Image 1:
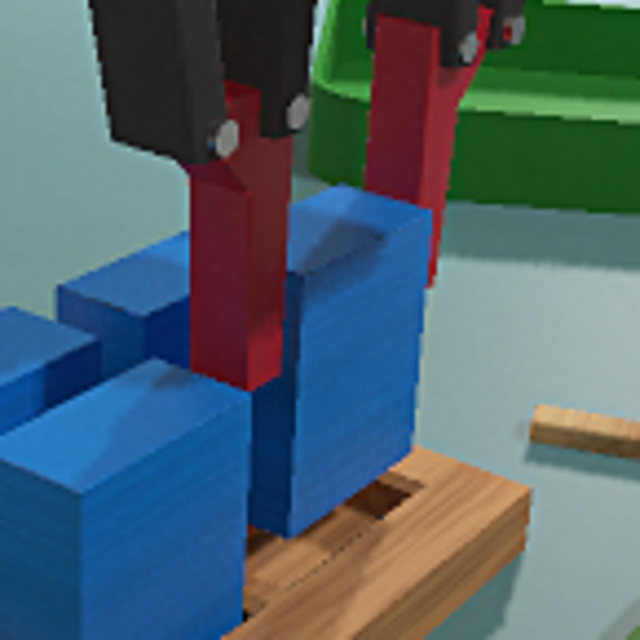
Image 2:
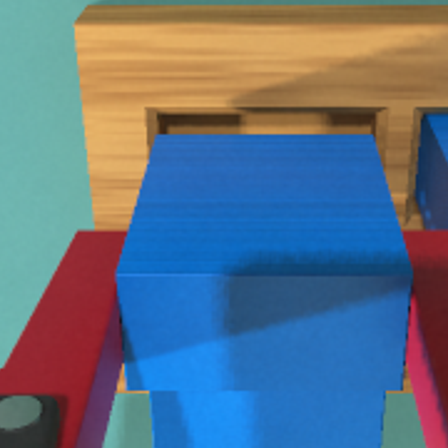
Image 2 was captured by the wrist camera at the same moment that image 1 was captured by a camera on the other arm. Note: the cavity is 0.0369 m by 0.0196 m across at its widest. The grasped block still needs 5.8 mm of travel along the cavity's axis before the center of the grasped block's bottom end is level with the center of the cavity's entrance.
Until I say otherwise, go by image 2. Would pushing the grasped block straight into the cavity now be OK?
Yes. It's lined up and straight, so push it straight in.
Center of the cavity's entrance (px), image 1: x=301, y=510
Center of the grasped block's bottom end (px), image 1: x=307, y=478
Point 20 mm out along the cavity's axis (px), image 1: x=308, y=396
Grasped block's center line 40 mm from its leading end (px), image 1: x=322, y=240
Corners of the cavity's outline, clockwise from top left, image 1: x=179, y=537, x=316, y=448, x=414, y=485, x=283, y=581
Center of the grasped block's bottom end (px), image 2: x=264, y=182
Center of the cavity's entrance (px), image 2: x=267, y=169
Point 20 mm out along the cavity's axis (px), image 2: x=267, y=226
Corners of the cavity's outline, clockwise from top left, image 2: x=155, y=116, x=378, y=116, x=371, y=220, x=162, y=220
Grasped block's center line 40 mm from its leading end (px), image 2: x=264, y=325
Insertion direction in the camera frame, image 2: [0.00, -0.45, 0.89]
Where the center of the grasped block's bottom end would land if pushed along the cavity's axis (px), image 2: x=264, y=167
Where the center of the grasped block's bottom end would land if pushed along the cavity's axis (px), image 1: x=305, y=510
